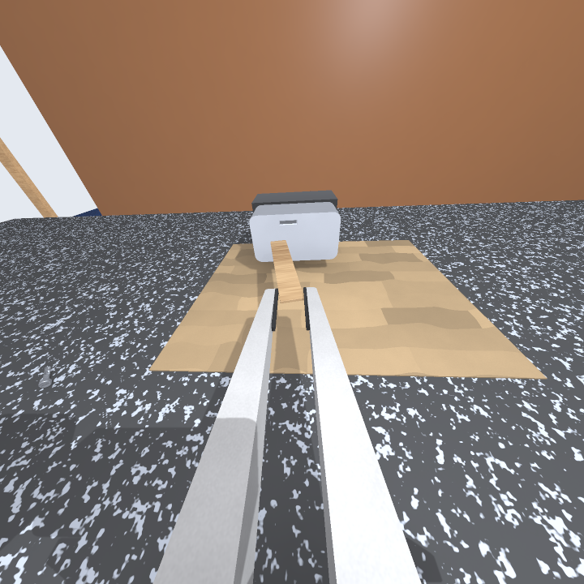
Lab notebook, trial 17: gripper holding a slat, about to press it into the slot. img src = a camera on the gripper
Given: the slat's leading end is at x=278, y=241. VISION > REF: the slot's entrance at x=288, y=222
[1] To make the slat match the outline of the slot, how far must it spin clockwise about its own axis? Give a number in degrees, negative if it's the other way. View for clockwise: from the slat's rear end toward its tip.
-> 0

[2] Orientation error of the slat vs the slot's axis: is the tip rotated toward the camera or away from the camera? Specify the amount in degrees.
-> Away, 2°

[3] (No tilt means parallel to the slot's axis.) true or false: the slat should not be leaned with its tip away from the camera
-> true

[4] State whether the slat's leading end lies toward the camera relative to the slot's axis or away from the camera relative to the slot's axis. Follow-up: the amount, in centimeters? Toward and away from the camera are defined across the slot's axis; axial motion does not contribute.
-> Away, 1.7 cm

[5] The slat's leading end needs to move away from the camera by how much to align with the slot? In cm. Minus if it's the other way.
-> -1.7

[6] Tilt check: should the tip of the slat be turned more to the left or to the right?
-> right
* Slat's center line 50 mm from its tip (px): x=283, y=265
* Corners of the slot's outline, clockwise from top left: x=279, y=221, x=296, y=220, x=296, y=223, x=279, y=224
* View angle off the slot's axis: 18°
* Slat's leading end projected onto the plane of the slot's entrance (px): x=278, y=237
